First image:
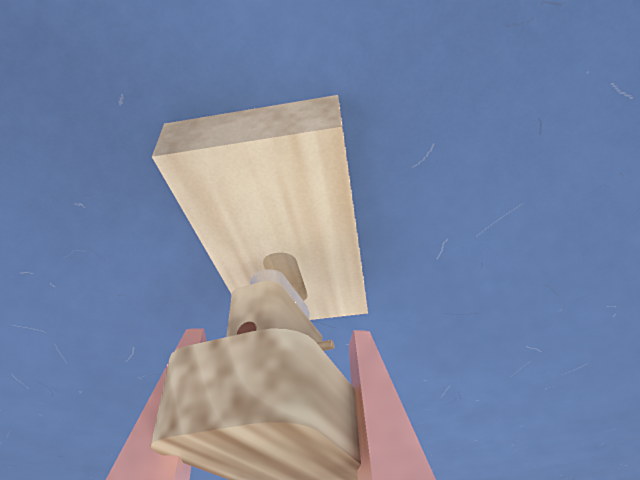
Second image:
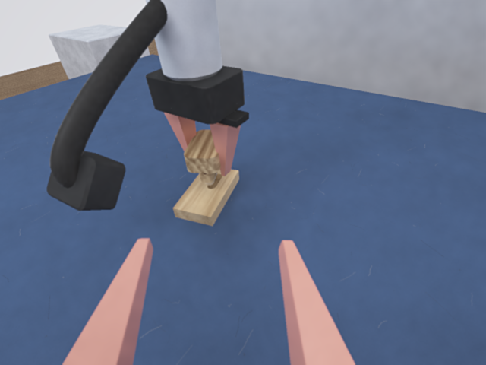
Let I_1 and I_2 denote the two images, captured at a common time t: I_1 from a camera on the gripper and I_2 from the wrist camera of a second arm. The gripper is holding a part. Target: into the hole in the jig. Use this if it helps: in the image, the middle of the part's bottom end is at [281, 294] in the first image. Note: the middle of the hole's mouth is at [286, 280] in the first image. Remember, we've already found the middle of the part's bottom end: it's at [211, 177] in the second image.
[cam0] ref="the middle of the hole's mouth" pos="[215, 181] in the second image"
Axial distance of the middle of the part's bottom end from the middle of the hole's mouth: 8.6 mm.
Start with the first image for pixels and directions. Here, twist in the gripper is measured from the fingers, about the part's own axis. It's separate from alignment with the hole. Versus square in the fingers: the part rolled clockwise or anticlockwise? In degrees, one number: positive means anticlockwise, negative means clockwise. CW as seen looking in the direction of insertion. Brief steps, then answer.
Across its leading end, its midline runs from [267, 298] to [295, 291]
Square in the fingers, that would run from [266, 294] to [297, 294]
So it's rolled about 25° anticlockwise
So: 25
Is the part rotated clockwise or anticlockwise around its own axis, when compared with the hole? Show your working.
Across its leading end, its midline runs from [267, 298] to [295, 291]
Matched to the hole, that would run from [266, 296] to [296, 292]
So it's rolled about 11° anticlockwise
So: Anticlockwise
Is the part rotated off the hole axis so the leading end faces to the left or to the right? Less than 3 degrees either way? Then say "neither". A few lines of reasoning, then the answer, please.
Leading end at [281, 294]
30 mm back along its center line: [278, 410]
If it were straight, that would be at [278, 410]
The difference has a component of 0.1 px to the left
At about 4.6 px/mm, that's 0.1 / 4.6 = 0.0 mm
Its tail end leans asin(0.0 / 30) = 0° that way
So: neither
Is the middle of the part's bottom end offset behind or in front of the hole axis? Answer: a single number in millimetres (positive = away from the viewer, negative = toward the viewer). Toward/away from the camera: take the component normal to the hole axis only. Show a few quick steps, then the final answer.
The first image: leading end at [281, 294], hole at [286, 280]
The second image: leading end at [211, 177], hole at [215, 181]
Let g be the gap along the axis, d the offset away from the first image's camera, and s the offset to the right in the first image
s ≈ -1.3 mm
In the first image it looks 3.9 mm out along the axis: 0.81 g + 0.58 d = 3.9
In the second image it looks -2.8 mm across the axis (right is positive): 0.69 d - 0.72 s = -2.8
Solving: g = 8.7 mm, d = -5.4 mm
So: -5.4
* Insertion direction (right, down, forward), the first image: [-0.04, -0.75, 0.66]
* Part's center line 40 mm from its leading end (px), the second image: [206, 143]
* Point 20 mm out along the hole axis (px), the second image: [212, 165]
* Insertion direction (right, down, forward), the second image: [0.06, 0.77, 0.63]
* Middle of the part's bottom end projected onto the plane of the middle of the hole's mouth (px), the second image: [212, 184]
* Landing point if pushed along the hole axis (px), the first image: [282, 268]
